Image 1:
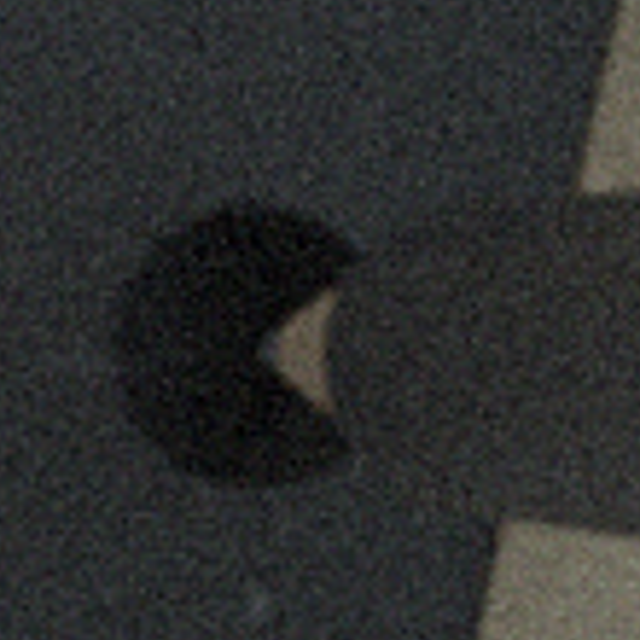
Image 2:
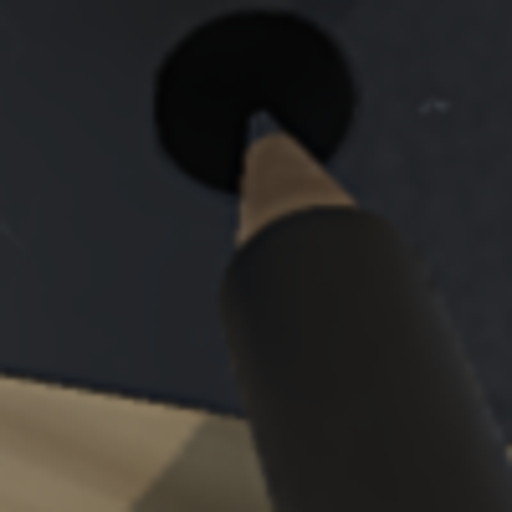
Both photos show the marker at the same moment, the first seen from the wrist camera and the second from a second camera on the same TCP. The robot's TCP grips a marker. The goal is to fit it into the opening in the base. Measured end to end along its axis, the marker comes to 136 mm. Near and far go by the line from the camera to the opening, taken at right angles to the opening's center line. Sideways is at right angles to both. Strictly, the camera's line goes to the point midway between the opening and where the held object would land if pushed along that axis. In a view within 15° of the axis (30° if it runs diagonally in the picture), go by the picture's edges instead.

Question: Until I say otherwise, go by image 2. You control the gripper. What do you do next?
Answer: It's lined up and straight, so slide it straight in.

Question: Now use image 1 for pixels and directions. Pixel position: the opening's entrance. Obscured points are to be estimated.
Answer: (260, 348)

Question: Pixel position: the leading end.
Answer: (274, 350)

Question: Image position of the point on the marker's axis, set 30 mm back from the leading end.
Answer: (498, 359)

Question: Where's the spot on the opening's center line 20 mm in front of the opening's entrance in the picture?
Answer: (397, 354)

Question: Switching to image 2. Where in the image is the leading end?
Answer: (260, 120)

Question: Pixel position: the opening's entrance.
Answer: (254, 107)

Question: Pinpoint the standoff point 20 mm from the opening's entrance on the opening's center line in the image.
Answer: (299, 230)

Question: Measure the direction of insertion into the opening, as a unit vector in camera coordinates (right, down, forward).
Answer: [0.04, -0.38, 0.93]

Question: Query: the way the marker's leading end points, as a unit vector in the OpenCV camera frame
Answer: [0.04, -0.38, 0.92]

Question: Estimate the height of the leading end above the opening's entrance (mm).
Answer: 2.3 mm

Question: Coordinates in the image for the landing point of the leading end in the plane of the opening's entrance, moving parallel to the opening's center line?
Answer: (255, 107)

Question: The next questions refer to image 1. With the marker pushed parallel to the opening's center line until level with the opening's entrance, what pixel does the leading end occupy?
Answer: (260, 349)
